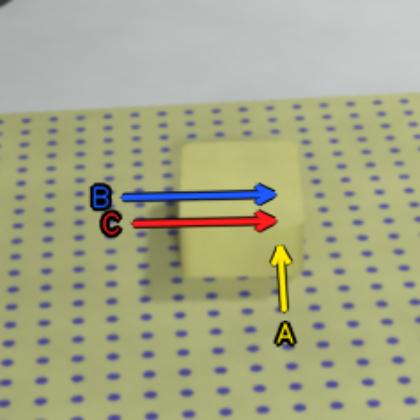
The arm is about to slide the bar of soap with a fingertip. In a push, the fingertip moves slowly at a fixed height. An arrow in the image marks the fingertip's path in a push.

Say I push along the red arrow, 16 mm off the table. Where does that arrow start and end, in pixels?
From [135, 223] to [272, 220]

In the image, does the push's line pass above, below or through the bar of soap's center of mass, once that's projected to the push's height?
Below it

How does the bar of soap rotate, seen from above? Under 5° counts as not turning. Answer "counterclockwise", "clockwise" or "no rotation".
counterclockwise
